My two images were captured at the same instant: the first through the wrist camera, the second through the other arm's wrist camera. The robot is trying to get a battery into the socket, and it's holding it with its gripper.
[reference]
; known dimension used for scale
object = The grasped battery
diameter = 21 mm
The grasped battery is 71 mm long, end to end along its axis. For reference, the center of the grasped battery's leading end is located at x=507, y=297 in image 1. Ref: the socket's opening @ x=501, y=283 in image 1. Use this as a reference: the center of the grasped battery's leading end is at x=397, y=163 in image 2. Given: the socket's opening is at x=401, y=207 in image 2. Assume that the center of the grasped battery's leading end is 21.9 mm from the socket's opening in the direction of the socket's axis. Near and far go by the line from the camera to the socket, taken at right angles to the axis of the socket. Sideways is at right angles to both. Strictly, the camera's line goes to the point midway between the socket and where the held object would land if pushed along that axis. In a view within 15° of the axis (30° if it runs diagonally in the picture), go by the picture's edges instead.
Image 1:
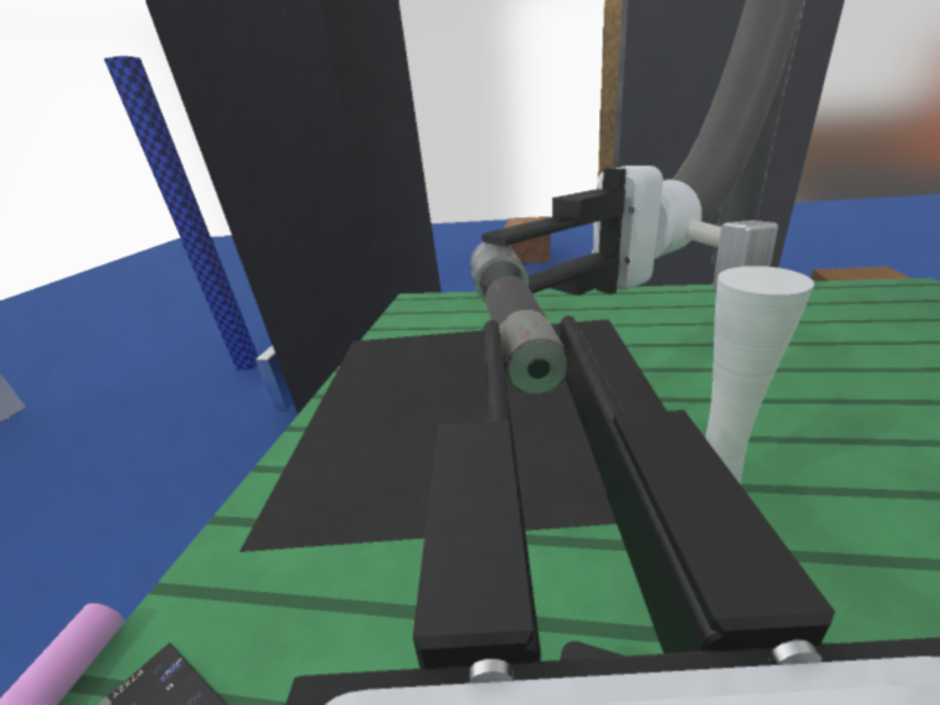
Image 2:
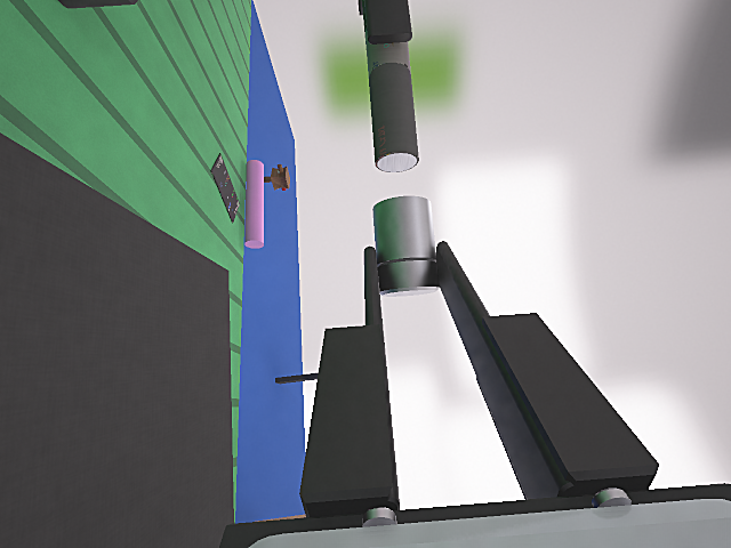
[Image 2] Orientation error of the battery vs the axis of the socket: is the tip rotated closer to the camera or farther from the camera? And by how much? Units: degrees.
0 deg
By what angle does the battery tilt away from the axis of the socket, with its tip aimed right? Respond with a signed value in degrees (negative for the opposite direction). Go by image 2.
0
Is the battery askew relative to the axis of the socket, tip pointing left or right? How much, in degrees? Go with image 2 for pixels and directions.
0 deg
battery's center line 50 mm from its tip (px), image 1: x=527, y=342
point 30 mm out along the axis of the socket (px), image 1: x=510, y=302
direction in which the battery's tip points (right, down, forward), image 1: [-0.10, -0.45, 0.89]
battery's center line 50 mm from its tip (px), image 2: x=389, y=68
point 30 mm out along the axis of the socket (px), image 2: x=396, y=147
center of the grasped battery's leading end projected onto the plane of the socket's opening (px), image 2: x=400, y=207
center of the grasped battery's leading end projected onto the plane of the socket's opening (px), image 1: x=501, y=283
